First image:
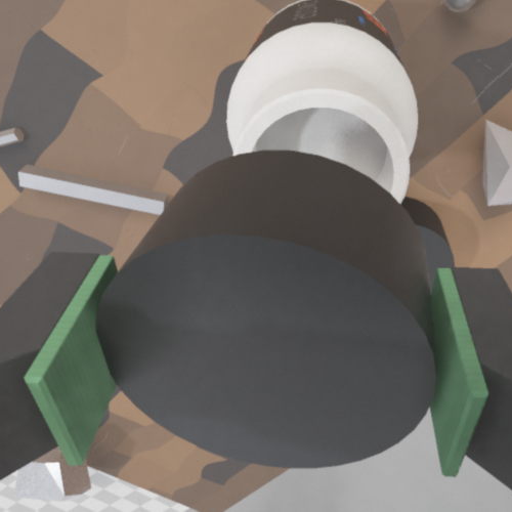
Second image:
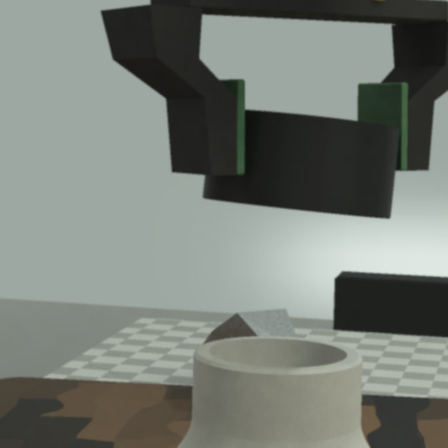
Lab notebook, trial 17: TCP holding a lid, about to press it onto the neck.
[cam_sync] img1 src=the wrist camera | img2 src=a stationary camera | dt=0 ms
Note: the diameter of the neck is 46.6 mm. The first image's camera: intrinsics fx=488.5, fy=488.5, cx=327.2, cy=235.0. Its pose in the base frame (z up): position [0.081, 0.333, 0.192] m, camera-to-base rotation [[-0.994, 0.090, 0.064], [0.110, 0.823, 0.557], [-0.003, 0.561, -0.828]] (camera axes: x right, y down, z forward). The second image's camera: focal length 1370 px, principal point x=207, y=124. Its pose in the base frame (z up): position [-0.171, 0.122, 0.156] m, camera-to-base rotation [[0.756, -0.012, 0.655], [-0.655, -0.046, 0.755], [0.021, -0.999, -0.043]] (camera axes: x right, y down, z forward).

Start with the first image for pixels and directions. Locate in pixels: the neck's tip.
x=320, y=178

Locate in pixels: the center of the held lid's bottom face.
x=291, y=272

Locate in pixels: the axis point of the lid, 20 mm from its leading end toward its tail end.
x=269, y=350

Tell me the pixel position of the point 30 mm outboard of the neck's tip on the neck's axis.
x=318, y=244

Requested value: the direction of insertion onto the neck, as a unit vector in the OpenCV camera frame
[0.00, -0.56, 0.83]

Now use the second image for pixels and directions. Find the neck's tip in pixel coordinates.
x=277, y=352

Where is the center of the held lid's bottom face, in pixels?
x=296, y=208

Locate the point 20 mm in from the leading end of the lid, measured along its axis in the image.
x=303, y=136

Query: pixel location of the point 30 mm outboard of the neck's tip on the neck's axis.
x=280, y=244

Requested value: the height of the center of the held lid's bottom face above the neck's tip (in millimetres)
40 mm

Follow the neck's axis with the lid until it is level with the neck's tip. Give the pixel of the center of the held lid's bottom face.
x=292, y=350

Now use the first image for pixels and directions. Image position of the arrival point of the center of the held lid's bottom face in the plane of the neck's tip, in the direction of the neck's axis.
x=301, y=177

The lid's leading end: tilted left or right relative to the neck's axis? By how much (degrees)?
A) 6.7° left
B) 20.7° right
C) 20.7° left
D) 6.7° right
D

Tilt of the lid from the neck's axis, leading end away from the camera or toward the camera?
Toward
